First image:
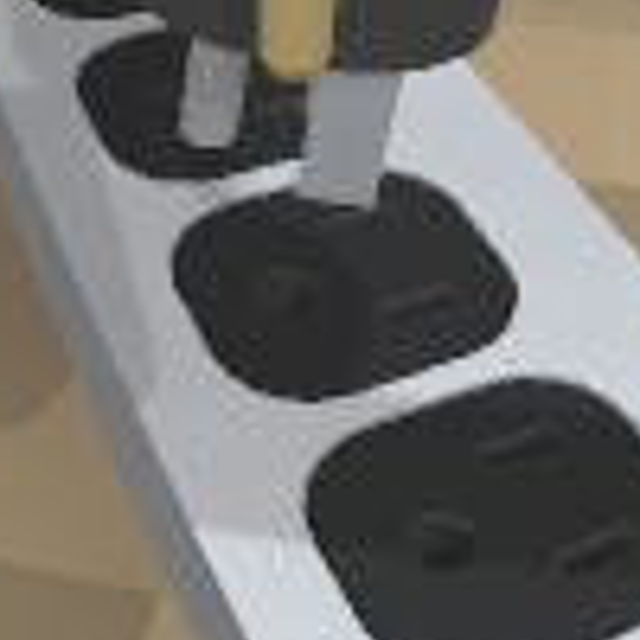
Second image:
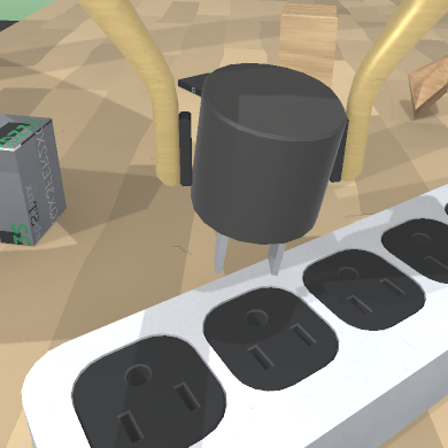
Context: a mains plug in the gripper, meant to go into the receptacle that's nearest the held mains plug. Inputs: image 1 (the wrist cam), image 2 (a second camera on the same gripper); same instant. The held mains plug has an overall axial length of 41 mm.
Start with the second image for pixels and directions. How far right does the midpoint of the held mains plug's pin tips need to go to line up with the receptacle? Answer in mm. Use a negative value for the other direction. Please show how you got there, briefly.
Leading end at x=243, y=249, receptacle at x=269, y=332
Gap along the axis ≈ 21.1 mm
Pushed straight in, it lands at x=241, y=316
Its miss has a component of 28.5 px left
Scale that way ≈ 3.98 px/mm
Offset = 28.5 / 3.98 = 7.2 mm
Answer: 7.2

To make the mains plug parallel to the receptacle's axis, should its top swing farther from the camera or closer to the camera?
farther

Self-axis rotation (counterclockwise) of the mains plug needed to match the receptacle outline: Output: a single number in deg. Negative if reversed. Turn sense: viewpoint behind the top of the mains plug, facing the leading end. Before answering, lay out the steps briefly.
Across its leading end, its midline runs from x=213, y=248 to x=272, y=250
Matched to the receptacle, that would run from x=217, y=258 to x=267, y=240
So it's rolled about 28° clockwise
Answer: 28

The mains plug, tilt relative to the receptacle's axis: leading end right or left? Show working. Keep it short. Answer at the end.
Leading end at x=243, y=249
30 mm back along its center line: x=265, y=143
If it were straight, that would be at x=245, y=133
The difference has a component of 20.1 px right
At about 4.81 px/mm, that's 20.1 / 4.81 = 4.2 mm
Its top leans asin(4.2 / 30) = 8° that way, so its leading end points left
Answer: left

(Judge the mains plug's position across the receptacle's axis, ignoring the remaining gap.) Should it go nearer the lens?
Yes
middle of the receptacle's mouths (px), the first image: x=342, y=274
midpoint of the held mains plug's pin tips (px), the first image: x=276, y=147
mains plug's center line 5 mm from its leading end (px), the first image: x=285, y=97
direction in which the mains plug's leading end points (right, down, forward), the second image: [-0.17, 0.82, 0.55]
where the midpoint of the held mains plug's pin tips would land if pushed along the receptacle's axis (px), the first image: x=274, y=318

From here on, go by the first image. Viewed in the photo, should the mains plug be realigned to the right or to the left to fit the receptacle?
Right

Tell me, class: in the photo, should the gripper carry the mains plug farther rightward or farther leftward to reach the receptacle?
It should carry it farther rightward.
